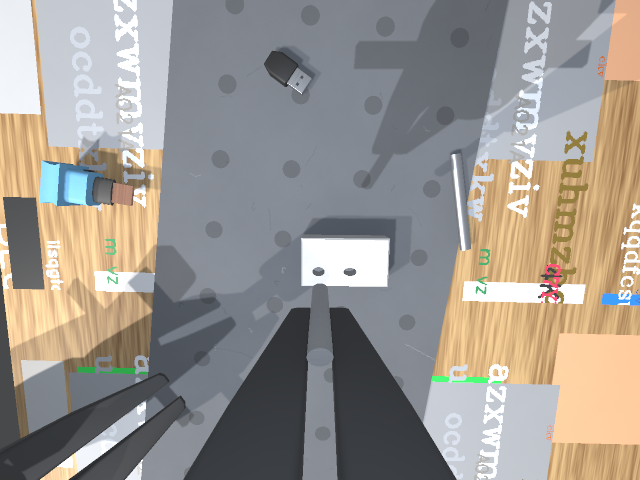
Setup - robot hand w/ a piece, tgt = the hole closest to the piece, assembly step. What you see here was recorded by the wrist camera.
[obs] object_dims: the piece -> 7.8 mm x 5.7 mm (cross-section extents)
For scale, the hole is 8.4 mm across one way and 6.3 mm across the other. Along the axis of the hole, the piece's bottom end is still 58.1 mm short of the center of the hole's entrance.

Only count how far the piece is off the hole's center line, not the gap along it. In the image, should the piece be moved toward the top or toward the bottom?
Bottom
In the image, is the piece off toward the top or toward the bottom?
Top
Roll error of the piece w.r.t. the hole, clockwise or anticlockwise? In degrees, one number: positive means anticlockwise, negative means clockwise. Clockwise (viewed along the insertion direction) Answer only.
2
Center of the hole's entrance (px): (318, 271)
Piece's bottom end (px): (320, 288)
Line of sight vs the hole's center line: 14 degrees
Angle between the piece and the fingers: 11 degrees
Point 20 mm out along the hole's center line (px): (318, 279)
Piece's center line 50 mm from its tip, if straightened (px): (320, 331)
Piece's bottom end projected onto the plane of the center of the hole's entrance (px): (320, 263)
